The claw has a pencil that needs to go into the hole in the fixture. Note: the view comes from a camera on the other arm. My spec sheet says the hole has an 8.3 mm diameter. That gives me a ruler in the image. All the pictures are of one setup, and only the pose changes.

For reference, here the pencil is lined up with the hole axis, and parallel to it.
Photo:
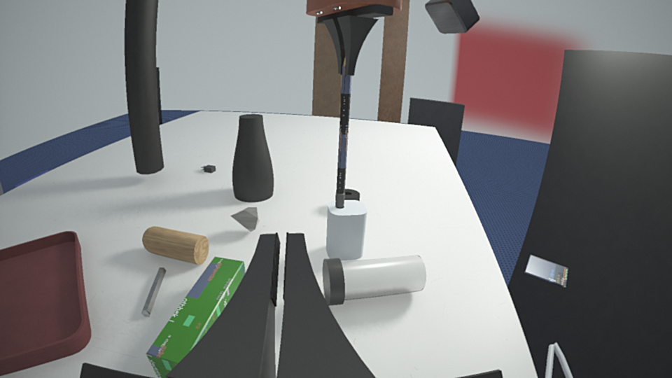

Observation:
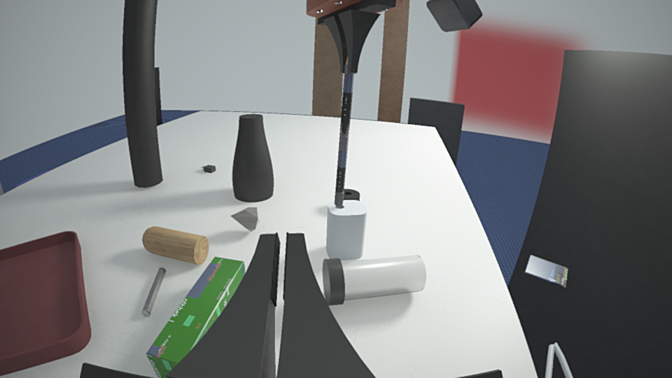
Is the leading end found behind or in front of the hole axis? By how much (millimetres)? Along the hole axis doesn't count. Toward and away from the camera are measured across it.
In front, 0.7 mm
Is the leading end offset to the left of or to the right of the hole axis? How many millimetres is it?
Left, 1.1 mm

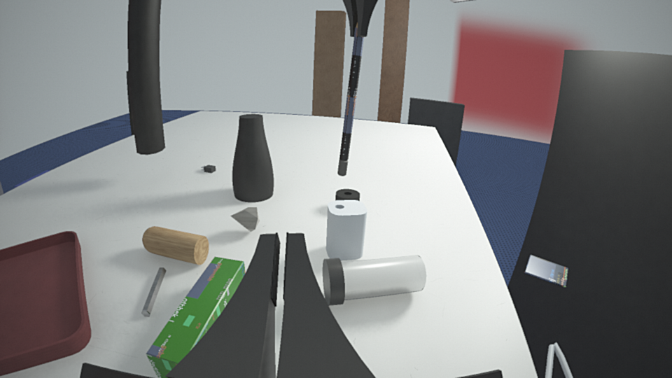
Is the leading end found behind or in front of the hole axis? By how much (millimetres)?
In front, 3.3 mm
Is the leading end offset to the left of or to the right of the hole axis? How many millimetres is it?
Right, 0.3 mm

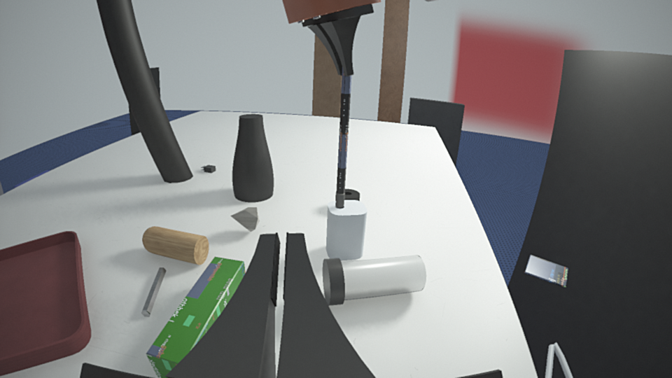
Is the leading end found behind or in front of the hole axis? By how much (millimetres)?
In front, 0.1 mm
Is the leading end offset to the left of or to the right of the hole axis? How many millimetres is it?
0.0 mm

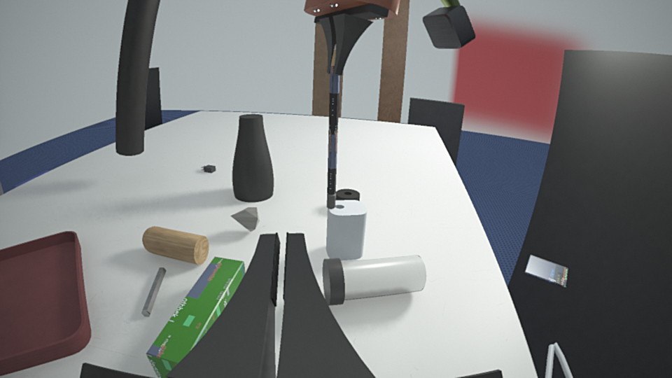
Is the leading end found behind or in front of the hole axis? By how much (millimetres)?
In front, 3.4 mm
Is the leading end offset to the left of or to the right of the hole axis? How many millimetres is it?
Left, 7.3 mm

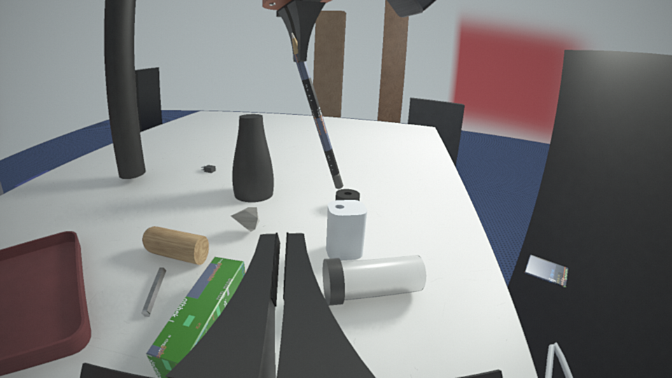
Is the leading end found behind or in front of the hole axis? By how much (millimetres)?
Behind, 6.1 mm
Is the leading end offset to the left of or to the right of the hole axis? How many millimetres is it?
Left, 0.8 mm

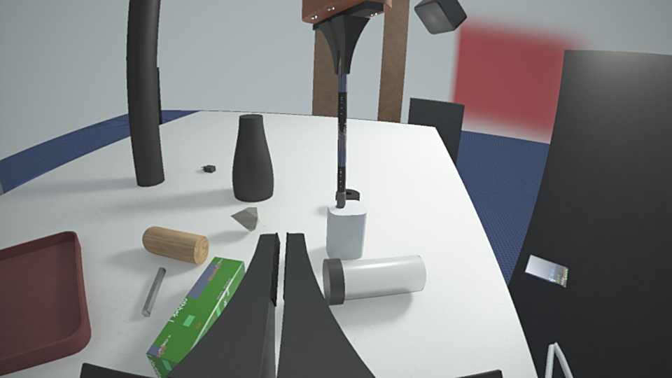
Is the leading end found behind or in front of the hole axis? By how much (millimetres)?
Behind, 0.2 mm
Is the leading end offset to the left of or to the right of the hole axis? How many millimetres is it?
Right, 1.3 mm
